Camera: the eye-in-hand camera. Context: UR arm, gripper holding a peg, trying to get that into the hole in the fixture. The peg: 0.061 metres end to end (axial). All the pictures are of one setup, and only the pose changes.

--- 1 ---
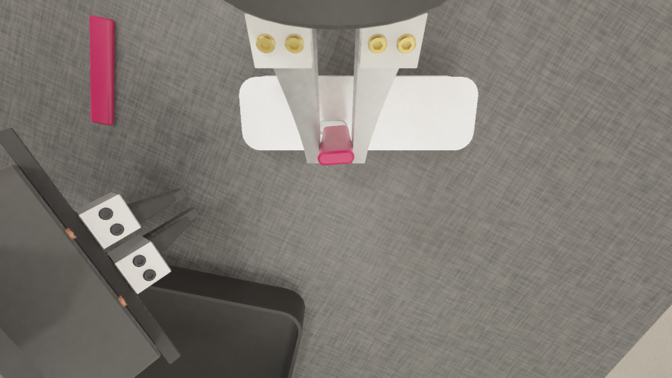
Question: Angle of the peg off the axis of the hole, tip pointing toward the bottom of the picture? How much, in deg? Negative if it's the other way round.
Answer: 0

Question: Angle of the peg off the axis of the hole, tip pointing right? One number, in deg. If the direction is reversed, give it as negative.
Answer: 0

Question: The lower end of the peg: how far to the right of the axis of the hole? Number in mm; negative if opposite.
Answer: 2.0

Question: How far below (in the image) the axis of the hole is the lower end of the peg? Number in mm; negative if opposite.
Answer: -0.1

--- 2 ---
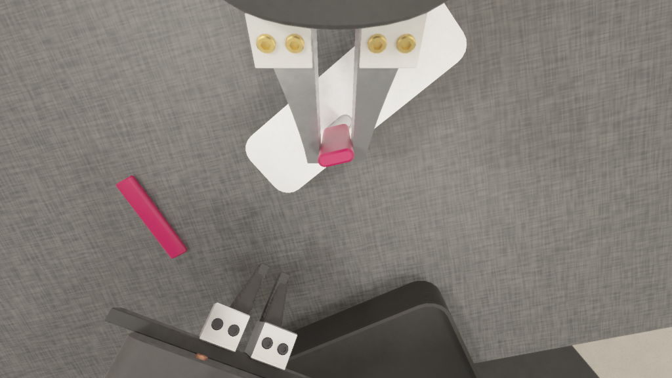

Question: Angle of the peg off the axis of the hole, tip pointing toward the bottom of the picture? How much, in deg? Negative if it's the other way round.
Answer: 0

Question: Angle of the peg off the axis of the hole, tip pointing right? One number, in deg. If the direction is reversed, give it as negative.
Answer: 0

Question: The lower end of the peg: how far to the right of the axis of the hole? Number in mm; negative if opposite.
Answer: -1.6

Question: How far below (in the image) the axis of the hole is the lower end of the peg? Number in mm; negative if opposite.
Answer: 0.6

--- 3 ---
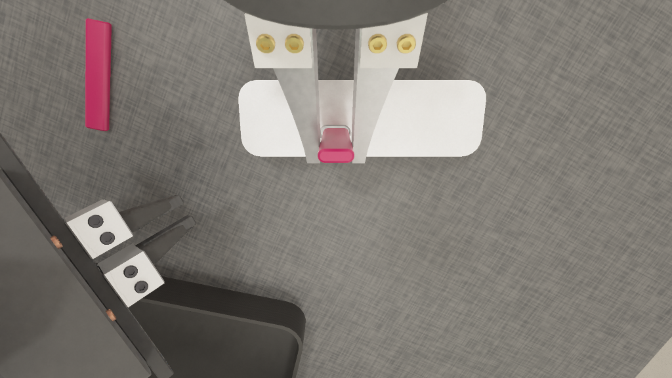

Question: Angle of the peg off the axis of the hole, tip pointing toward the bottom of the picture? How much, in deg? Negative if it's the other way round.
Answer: 0

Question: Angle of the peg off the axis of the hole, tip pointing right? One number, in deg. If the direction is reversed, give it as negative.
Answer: 0

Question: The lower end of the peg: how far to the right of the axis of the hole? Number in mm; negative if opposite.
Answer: 0.5

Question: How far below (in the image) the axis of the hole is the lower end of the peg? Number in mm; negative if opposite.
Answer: -0.2

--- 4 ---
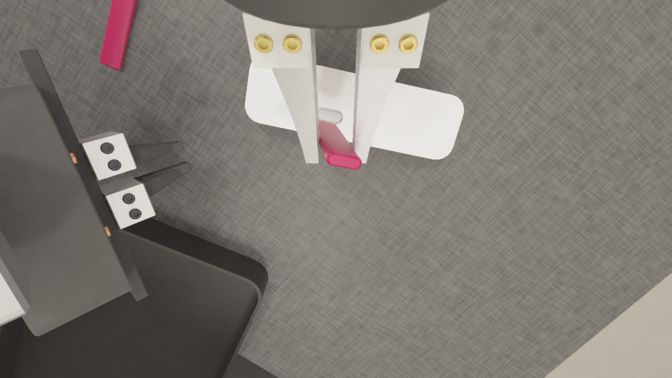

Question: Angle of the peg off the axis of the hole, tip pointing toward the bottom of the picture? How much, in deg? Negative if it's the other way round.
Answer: -3

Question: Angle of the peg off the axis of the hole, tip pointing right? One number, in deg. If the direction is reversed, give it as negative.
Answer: -8

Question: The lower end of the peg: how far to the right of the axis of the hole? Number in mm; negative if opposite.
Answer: -1.6

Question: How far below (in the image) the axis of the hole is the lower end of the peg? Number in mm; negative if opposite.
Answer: 1.8

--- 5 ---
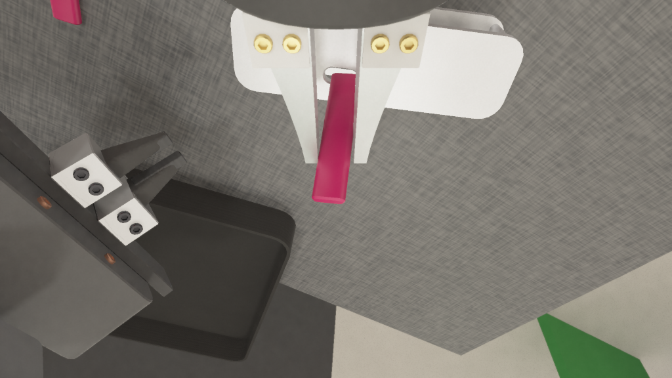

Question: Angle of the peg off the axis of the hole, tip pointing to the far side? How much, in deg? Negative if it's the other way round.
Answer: -27

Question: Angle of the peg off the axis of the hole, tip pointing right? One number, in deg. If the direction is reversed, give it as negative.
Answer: 1

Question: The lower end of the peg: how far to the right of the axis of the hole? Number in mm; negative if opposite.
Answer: 2.4

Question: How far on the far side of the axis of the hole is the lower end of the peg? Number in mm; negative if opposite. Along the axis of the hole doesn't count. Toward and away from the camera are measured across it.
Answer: -1.3

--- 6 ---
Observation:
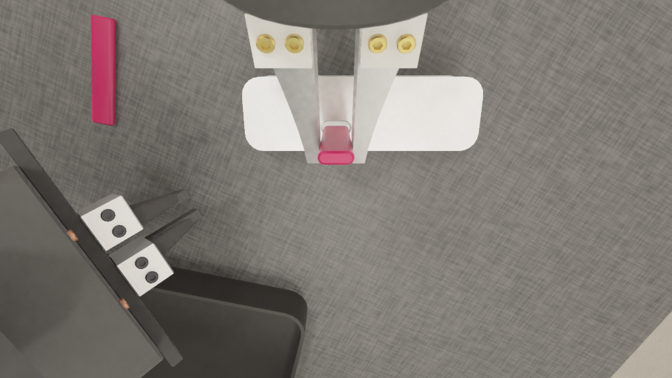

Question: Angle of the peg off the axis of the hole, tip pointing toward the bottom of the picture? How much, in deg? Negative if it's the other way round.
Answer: 0

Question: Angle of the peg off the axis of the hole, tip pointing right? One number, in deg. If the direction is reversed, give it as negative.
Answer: 0

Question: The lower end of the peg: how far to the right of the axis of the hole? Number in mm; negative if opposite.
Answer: 0.0

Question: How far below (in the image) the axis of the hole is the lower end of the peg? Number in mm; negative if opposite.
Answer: 0.0

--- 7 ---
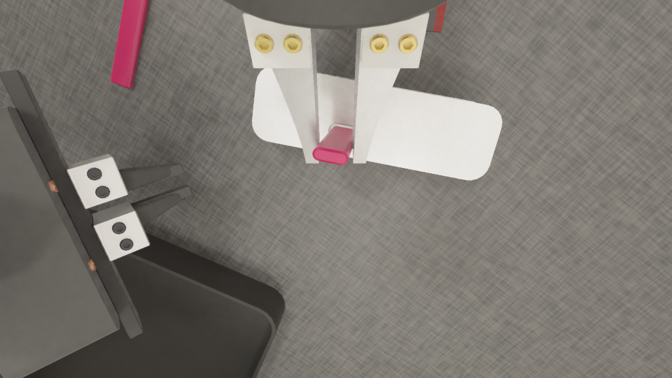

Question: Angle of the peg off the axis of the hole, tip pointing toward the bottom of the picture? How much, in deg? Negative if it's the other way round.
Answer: 0

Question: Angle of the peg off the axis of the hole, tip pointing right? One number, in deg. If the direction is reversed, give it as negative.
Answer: 0

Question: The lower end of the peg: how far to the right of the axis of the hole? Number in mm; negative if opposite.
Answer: 0.4

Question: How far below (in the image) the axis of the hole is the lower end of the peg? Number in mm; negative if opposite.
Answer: -0.2

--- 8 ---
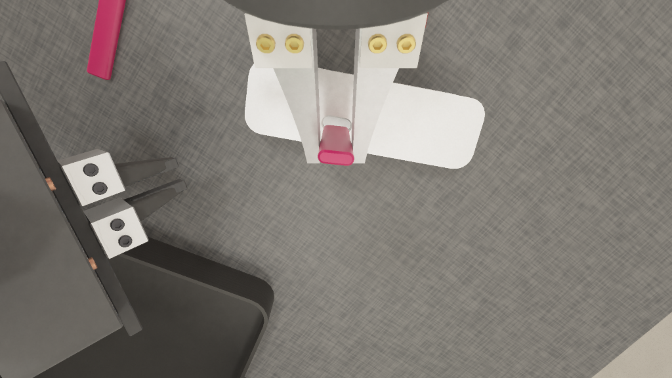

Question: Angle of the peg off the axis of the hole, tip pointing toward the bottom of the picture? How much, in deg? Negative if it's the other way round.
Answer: 0

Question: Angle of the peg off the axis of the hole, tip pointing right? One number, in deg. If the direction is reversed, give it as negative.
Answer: 0

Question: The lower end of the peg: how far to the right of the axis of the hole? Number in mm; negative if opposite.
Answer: -0.4

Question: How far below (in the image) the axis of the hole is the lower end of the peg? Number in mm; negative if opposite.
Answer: 1.9
